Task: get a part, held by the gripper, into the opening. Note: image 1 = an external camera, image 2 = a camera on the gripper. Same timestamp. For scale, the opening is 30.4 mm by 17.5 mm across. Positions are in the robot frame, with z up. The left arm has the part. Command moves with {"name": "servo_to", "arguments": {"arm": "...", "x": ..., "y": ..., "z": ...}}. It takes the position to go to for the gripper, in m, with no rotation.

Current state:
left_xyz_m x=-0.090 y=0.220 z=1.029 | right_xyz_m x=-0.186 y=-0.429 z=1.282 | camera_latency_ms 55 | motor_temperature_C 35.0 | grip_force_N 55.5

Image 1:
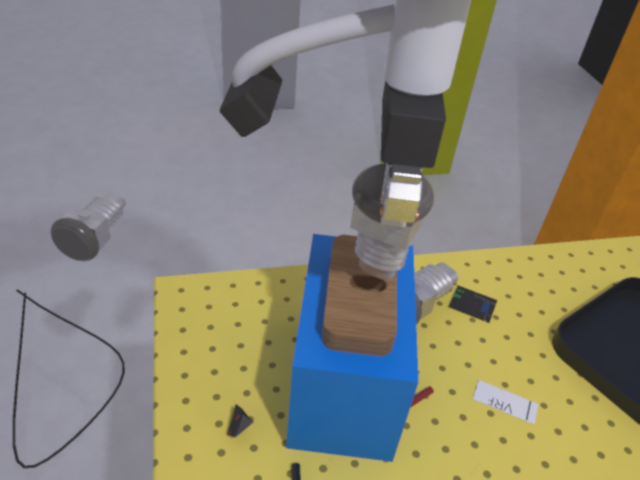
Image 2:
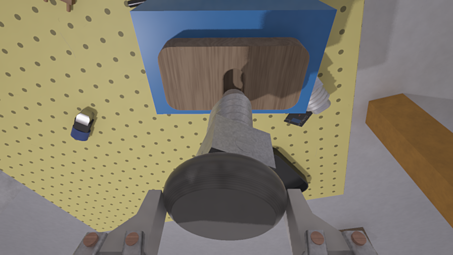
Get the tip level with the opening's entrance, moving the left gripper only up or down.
{"name": "servo_to", "arguments": {"arm": "left", "x": -0.090, "y": 0.220, "z": 1.009}}
